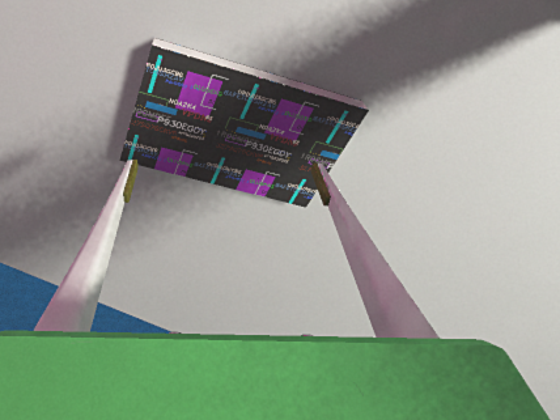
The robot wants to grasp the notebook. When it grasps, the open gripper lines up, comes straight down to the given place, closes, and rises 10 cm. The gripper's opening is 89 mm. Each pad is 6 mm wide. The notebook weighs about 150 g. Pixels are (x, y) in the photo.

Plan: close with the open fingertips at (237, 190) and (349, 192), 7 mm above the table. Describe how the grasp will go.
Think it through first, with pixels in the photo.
Way in: clear.
The fingers overlap it by 6 mm from their tips.
They only catch its edge, so the first finger pushes it aside.
Answer: A finger catches its edge, and pushes it aside.
